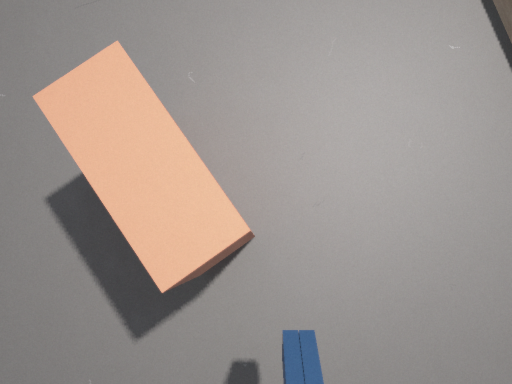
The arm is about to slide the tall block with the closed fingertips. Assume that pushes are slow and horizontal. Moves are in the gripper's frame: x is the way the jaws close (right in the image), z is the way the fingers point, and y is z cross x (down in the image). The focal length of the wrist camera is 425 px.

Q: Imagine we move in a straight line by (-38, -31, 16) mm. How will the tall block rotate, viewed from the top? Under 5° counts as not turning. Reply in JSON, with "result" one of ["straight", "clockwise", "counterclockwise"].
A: {"result": "clockwise"}

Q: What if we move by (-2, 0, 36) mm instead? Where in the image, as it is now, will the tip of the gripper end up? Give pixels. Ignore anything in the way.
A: (283, 276)

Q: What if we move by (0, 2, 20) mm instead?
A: (293, 307)

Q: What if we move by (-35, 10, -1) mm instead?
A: (180, 372)

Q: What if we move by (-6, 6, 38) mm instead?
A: (274, 287)

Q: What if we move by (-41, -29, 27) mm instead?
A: (169, 213)

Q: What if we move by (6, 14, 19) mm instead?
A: (308, 338)

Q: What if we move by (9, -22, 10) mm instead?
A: (328, 259)
